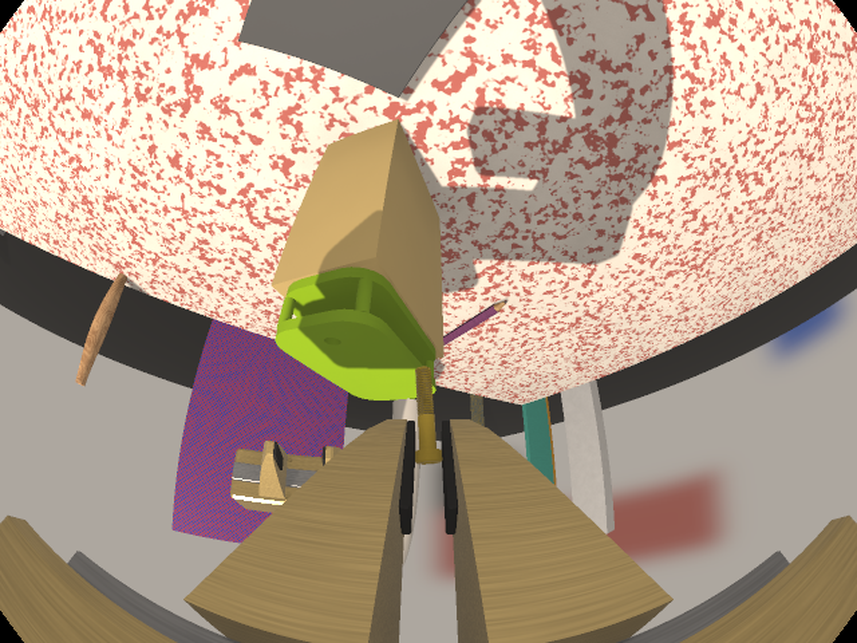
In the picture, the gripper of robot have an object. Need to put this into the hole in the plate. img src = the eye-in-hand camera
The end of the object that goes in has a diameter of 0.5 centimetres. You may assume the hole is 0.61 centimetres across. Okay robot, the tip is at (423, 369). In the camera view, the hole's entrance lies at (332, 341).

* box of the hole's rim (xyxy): [324, 337, 340, 345]
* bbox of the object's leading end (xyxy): [415, 366, 430, 372]
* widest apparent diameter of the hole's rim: 17 px
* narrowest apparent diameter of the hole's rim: 7 px
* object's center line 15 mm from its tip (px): (425, 416)
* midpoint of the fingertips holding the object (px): (428, 434)
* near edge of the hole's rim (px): (331, 337)
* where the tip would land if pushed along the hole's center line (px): (423, 331)

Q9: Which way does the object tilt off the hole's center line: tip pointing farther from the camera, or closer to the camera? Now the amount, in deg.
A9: 3 degrees farther

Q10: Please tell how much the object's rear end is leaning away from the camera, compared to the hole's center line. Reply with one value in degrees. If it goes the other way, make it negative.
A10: -3

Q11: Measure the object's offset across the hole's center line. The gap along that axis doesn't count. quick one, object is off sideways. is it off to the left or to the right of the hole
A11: to the right

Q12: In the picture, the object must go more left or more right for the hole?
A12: More left

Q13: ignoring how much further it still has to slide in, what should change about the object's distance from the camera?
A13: make it farther

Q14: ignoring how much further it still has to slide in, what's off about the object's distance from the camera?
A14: it's too close
